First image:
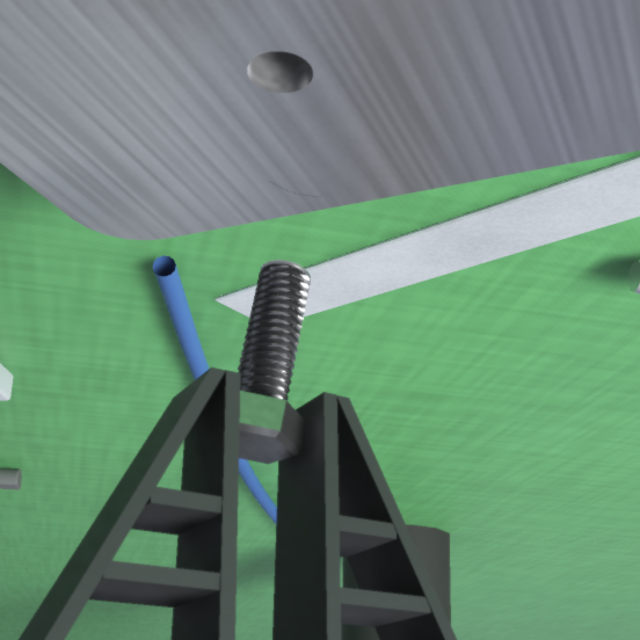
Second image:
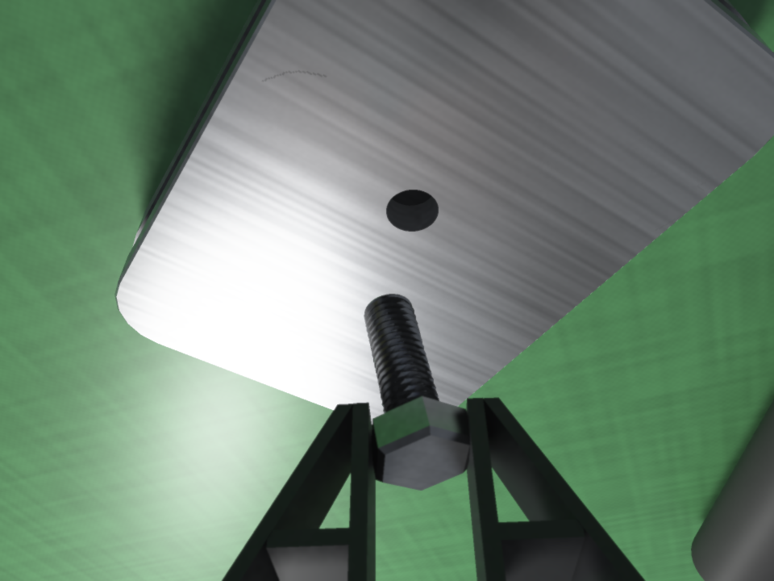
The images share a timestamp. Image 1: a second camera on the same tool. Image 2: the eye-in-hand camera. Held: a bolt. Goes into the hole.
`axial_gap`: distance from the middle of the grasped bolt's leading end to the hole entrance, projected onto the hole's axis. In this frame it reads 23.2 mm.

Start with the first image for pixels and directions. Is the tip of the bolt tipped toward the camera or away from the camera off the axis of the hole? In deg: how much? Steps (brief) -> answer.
If it were straight, the bolt would be seen about 64° from end-on
It's seen about 60° from end-on
Its tail end leans 64 - 60 = 4° toward the camera, so its tip points away from the camera
Answer: away, 4°
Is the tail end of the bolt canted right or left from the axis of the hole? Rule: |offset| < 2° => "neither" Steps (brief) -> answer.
Tip at [285, 273]
20 mm back along its center line: [251, 435]
If it were straight, that would be at [279, 443]
The difference has a component of 27.3 px left
At about 9.5 px/mm, that's 27.3 / 9.5 = 2.9 mm
Its tail end leans asin(2.9 / 20) = 8° that way, so its tip points right
Answer: left
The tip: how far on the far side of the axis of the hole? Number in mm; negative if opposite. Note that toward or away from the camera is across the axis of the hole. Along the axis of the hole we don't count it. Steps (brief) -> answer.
The first image: tip at [285, 273], hole at [280, 72]
The second image: tip at [388, 310], hole at [412, 211]
Let g be the gap along the axis, d the offset away from the first image's camera, and s the offset to the right in the first image
s ≈ 1.6 mm
In the first image it looks 21.3 mm out along the axis: 0.8 g + 0.6 d = 21.3
In the second image it looks 11.5 mm out along the axis: 0.61 g - 0.71 d + 0.36 s = 11.5
Solving: g = 23.2 mm, d = 4.6 mm
Answer: 4.6
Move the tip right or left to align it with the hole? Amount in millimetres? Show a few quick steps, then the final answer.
Tip at [285, 273], hole at [280, 72]
Gap along the axis ≈ 23.2 mm
Pushed straight in, it lands at [292, 97]
Its miss has a component of 13.6 px right
Scale that way ≈ 8.55 px/mm
Offset = 13.6 / 8.55 = 1.6 mm
Answer: left, 1.6 mm
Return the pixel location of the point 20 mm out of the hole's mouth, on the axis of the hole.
[273, 227]
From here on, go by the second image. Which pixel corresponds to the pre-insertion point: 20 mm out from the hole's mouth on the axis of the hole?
[417, 309]
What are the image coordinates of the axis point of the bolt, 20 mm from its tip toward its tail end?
[422, 453]
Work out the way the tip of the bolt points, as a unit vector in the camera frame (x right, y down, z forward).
[-0.17, -0.68, 0.72]
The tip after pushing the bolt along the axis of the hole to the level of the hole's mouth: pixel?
[386, 193]
